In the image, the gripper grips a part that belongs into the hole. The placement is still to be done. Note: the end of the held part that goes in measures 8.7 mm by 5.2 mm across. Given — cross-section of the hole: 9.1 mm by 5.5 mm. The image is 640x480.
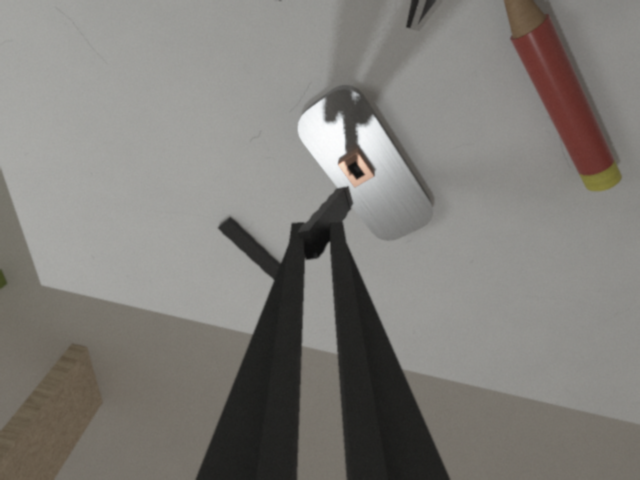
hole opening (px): (356, 170)
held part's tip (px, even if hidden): (346, 195)
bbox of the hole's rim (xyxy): [346, 160, 365, 180]
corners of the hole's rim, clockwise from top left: (346, 166), (355, 160), (365, 174), (356, 180)
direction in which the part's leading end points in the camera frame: [0.29, -0.36, 0.89]
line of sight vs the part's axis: 19.7°
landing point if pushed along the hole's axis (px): (348, 178)
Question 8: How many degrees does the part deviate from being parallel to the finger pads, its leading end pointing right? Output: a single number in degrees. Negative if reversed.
16.3
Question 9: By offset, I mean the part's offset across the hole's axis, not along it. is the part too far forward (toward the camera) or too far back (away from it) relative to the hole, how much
too far back, 4.5 mm
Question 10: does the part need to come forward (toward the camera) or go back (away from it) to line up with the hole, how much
forward, 4.5 mm
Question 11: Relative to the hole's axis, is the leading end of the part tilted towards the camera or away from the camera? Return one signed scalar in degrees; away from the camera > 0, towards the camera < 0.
12.2
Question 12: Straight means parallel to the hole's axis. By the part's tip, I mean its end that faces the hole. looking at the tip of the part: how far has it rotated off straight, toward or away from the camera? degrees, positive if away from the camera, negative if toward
+12.2°
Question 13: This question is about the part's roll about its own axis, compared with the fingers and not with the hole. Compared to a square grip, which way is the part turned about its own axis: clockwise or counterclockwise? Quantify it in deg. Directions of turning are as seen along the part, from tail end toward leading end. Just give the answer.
15.8° counterclockwise
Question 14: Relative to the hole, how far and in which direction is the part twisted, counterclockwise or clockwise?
It's twisted 17.2° clockwise.
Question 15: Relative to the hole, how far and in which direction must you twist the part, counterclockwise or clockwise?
Twist it 17.2° counterclockwise.
